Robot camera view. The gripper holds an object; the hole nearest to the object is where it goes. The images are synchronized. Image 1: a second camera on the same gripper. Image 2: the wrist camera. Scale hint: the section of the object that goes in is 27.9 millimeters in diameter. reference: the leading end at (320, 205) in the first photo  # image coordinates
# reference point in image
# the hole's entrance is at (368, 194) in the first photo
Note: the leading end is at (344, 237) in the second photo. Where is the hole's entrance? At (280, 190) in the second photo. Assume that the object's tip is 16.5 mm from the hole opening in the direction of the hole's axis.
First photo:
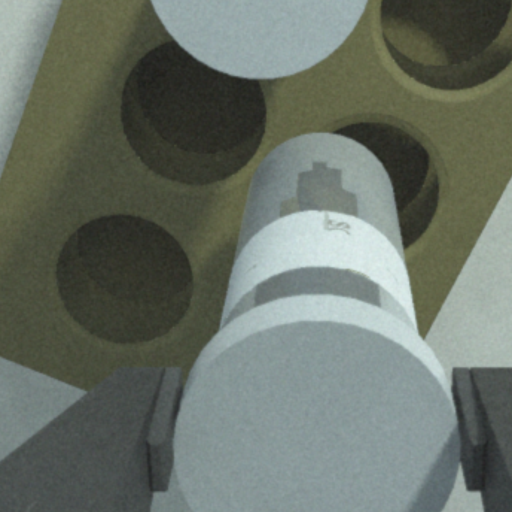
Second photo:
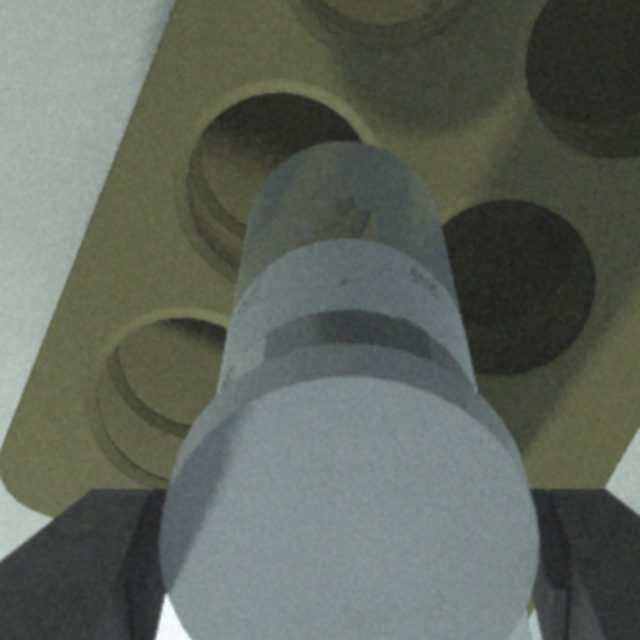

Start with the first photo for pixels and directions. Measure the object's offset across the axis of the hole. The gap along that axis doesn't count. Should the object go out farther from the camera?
Yes
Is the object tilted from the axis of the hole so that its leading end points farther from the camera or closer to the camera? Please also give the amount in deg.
0 deg
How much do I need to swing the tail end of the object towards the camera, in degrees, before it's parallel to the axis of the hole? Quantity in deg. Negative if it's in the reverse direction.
0
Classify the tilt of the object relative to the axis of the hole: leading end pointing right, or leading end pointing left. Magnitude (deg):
0 deg
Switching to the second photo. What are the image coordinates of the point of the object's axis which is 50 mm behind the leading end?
(346, 356)
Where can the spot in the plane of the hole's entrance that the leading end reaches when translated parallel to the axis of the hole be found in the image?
(344, 208)
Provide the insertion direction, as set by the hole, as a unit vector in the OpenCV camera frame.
[0.00, -0.45, 0.89]
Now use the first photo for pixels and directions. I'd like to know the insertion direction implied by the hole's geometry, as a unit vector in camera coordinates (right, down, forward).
[0.00, -0.45, 0.89]
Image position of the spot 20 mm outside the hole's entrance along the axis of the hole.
(372, 224)
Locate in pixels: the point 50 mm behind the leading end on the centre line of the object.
(319, 298)
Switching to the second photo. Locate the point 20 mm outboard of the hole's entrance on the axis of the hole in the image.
(275, 224)
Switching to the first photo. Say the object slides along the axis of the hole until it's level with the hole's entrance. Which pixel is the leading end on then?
(320, 181)
